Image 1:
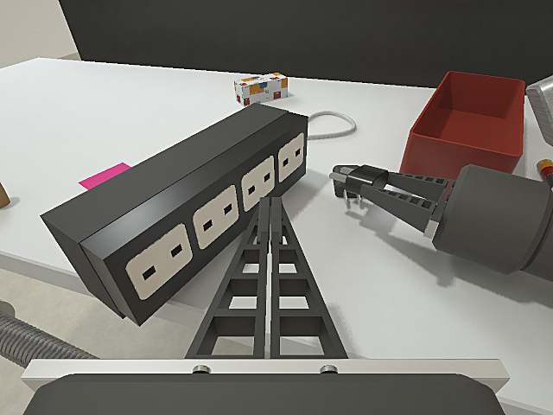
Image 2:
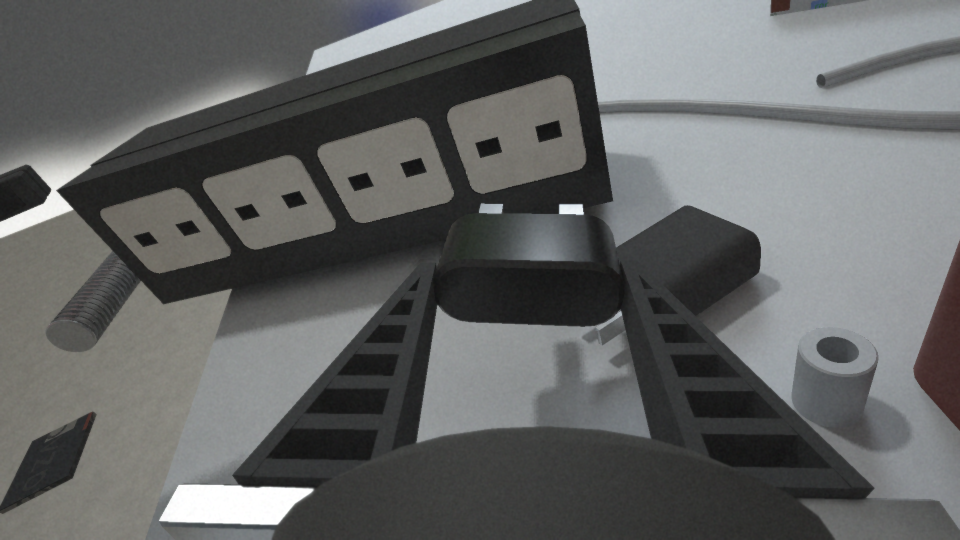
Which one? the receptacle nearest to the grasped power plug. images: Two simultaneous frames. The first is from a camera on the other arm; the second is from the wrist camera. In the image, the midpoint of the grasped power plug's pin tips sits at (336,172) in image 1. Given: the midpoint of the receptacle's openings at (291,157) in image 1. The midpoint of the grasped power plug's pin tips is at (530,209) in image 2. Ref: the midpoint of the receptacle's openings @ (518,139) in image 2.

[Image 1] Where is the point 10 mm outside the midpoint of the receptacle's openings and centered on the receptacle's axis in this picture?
(300,160)
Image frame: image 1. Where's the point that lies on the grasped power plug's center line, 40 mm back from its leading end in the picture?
(379,184)
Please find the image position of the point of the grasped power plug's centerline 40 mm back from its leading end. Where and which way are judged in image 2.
(526,296)
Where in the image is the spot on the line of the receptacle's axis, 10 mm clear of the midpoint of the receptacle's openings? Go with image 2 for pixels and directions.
(518,151)
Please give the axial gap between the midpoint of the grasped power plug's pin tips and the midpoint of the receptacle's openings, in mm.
45.5 mm
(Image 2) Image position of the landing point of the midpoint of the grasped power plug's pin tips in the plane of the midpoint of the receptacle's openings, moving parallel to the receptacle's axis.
(526,143)
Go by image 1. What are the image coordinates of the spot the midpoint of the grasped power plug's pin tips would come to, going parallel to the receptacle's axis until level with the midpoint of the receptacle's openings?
(293,158)
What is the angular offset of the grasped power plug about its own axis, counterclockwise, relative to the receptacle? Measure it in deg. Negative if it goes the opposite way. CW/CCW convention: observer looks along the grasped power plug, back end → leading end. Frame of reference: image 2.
-14
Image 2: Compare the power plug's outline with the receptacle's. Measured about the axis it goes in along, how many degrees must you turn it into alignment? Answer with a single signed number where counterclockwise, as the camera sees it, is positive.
+14 degrees
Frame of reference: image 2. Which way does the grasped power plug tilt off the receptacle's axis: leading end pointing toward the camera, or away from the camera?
Away
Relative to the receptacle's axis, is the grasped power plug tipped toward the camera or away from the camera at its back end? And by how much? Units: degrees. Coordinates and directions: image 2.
Toward, 4°
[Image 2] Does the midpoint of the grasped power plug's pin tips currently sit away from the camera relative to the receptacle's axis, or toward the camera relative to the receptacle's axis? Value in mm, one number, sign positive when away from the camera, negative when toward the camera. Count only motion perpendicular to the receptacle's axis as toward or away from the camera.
+1.6
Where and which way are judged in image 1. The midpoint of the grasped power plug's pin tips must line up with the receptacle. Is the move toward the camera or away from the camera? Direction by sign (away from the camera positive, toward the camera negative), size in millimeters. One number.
-3.2
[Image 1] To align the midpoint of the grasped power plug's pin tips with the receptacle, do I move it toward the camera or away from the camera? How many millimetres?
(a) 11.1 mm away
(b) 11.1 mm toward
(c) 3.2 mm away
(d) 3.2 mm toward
d
